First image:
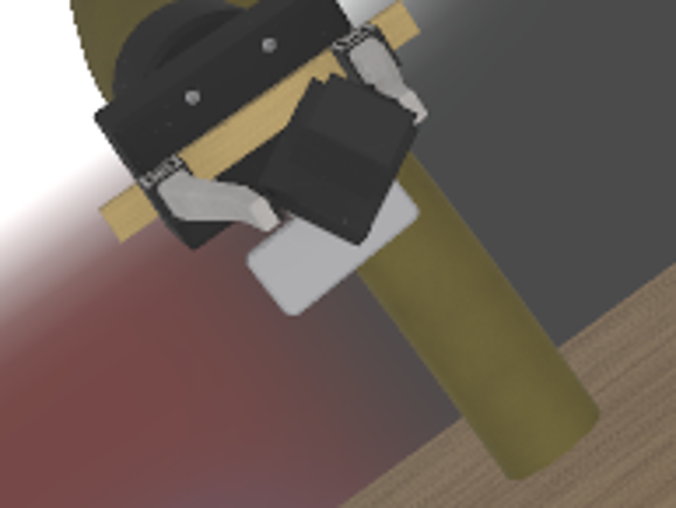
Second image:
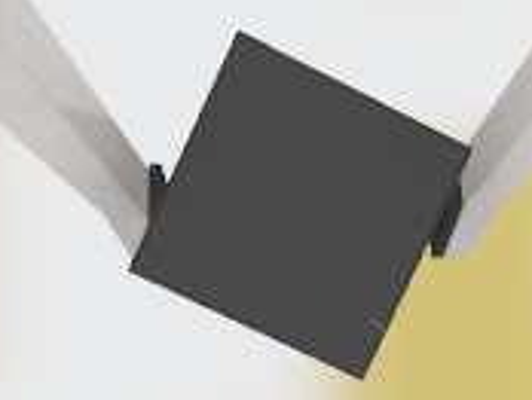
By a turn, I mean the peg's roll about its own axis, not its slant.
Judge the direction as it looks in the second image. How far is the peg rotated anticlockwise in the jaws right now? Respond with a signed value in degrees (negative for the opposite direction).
-27.9
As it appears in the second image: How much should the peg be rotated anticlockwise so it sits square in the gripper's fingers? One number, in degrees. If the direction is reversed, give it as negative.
27.9
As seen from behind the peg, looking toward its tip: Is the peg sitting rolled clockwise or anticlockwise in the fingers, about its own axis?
Clockwise
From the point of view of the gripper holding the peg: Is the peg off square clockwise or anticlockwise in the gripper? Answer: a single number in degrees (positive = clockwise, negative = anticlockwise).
27.9
